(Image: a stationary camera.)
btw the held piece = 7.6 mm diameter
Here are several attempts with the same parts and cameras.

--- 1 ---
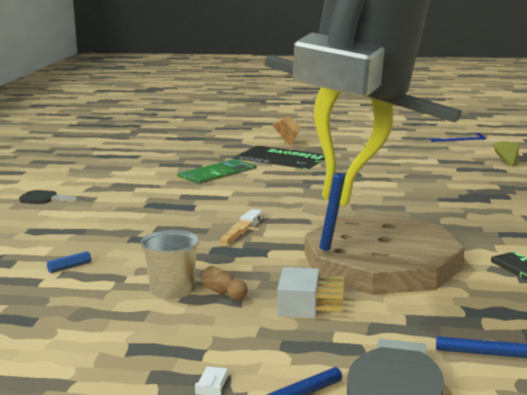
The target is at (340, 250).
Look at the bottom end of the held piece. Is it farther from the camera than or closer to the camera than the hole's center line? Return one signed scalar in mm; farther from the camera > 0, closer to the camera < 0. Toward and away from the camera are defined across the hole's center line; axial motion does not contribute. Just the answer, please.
-3.9

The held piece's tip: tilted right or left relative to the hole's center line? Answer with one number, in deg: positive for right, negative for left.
-10

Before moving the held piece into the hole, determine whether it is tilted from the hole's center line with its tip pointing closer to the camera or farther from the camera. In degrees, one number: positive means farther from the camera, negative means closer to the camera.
5
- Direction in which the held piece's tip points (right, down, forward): [-0.15, 0.90, 0.41]

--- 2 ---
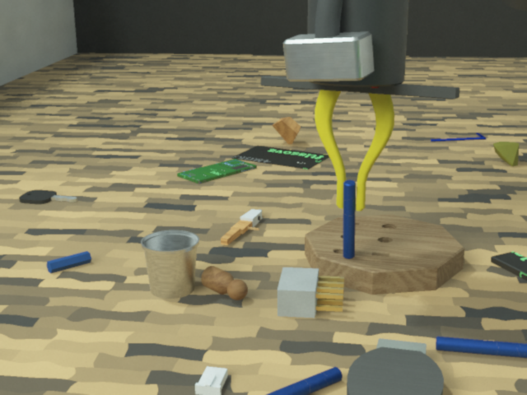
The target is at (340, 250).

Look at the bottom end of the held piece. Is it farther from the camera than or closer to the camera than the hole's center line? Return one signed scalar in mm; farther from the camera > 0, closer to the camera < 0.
-11.7

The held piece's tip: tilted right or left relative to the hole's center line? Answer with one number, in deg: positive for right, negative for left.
1

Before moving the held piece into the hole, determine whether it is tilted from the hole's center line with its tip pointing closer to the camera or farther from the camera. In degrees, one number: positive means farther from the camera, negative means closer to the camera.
8
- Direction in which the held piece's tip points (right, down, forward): [0.04, 0.90, 0.44]
